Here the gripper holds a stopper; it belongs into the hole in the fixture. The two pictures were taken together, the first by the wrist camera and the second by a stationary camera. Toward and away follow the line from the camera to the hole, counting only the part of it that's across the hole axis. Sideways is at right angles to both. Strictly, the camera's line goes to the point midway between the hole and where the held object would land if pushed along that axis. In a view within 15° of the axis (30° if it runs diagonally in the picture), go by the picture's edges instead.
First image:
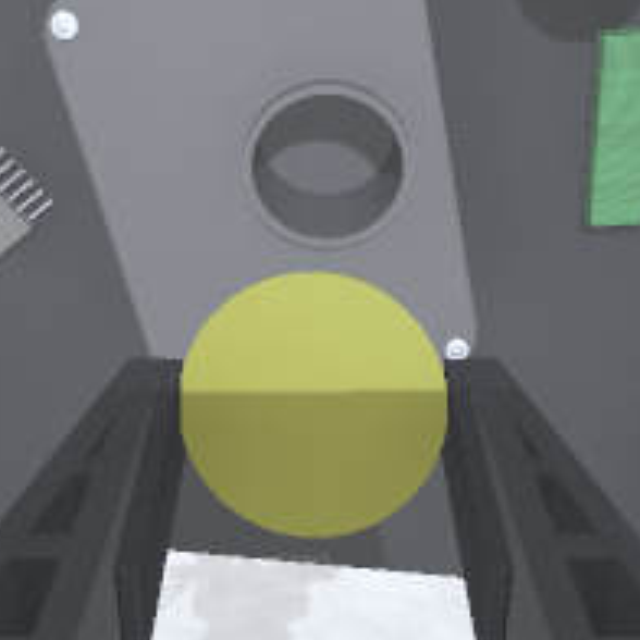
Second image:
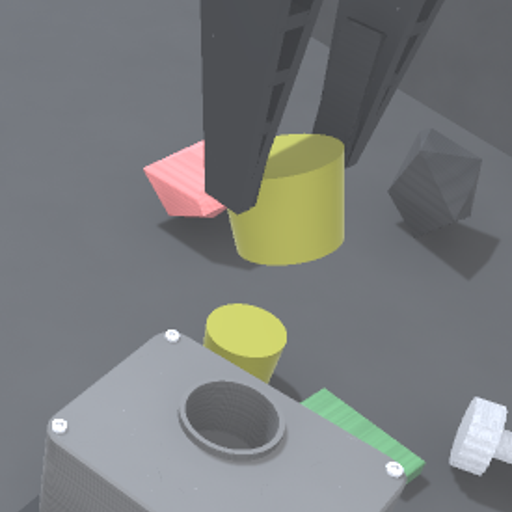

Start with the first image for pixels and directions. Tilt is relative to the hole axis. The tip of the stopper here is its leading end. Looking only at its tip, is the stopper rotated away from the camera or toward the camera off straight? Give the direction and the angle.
Away from the camera, 21°
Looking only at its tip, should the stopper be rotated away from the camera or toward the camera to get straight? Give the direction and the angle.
Toward the camera, 21°
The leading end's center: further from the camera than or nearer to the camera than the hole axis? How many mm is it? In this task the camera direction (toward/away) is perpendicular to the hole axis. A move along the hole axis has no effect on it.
further, 3.2 mm
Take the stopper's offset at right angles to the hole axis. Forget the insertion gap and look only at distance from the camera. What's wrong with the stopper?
Too far from the camera.
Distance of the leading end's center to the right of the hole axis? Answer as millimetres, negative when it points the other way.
-1.2
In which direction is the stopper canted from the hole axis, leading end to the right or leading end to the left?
right
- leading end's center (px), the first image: (325, 371)
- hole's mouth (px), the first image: (327, 169)
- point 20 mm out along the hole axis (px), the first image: (328, 205)
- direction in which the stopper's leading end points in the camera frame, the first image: [0.08, -0.15, 0.99]
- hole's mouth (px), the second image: (231, 414)
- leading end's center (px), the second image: (289, 241)
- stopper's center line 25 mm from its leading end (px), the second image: (280, 160)
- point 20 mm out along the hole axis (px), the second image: (243, 373)
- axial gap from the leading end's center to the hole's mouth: 76.9 mm
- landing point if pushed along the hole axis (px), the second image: (236, 421)
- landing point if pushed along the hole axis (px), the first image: (321, 184)
